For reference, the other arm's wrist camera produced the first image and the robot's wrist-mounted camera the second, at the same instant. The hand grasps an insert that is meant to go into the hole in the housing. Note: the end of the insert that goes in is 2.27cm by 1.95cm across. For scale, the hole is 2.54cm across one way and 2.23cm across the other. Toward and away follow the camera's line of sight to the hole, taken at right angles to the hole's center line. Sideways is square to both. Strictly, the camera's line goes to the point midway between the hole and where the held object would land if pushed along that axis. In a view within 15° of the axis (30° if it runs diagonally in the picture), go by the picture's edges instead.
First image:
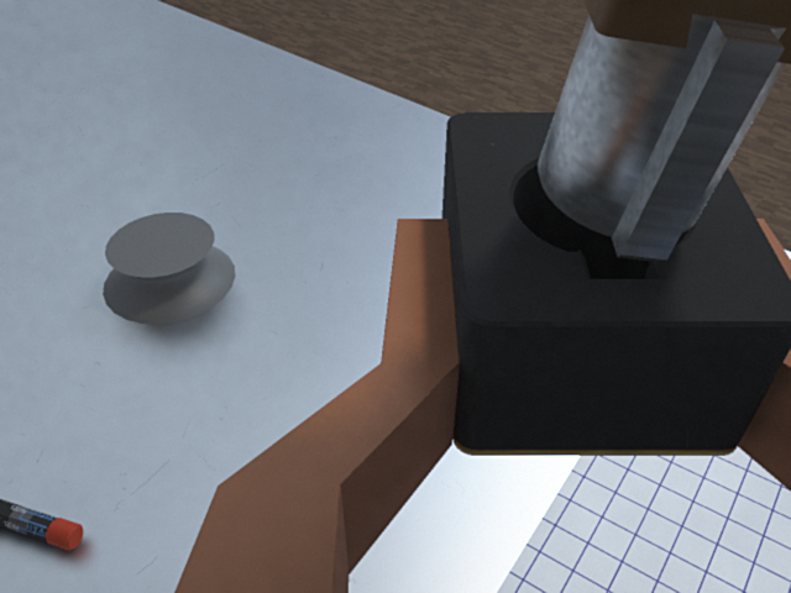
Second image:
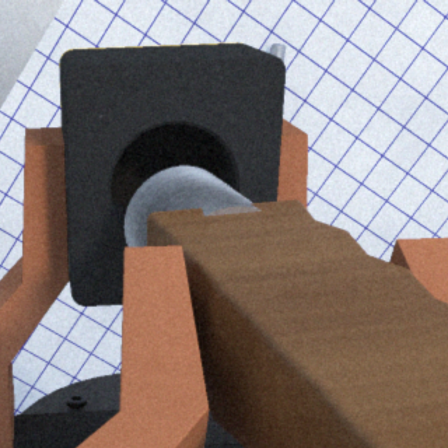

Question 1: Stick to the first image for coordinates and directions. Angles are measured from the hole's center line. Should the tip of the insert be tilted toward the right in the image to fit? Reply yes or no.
yes

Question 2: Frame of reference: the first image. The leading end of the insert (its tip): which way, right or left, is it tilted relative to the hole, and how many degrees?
Left, 8.6°

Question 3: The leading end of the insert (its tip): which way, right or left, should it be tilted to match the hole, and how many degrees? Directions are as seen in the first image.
Right, 8.6°

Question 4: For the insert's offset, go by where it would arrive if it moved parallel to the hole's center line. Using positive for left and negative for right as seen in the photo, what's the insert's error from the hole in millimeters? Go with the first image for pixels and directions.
-1.4 mm

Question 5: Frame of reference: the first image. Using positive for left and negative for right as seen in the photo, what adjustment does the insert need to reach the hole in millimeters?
+1.4 mm

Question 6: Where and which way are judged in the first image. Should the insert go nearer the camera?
No

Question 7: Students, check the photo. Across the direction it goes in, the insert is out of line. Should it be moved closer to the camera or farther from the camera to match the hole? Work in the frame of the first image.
Farther
